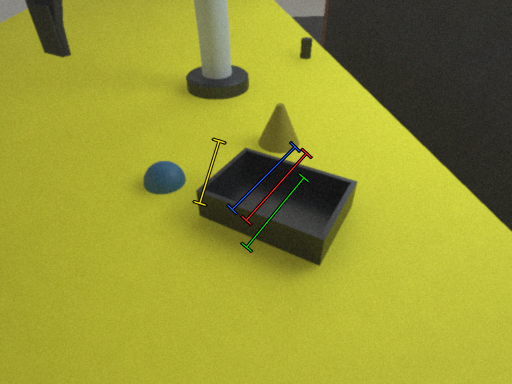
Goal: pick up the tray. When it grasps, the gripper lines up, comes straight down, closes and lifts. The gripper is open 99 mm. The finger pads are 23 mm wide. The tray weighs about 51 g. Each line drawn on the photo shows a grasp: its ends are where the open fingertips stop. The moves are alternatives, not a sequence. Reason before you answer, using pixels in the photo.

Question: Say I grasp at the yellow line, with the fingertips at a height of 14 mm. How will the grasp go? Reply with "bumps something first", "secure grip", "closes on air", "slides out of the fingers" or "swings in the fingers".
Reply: Open fingertips: (199, 203) and (219, 141)
Way in: a finger hits the tray at (211, 193).
Answer: bumps something first

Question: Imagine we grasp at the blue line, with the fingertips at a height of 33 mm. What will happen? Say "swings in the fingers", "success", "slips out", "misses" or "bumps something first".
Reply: Open fingertips: (232, 209) and (295, 146)
Way in: clear.
Between the pads: nothing. They close 6 mm short of it.
Answer: misses
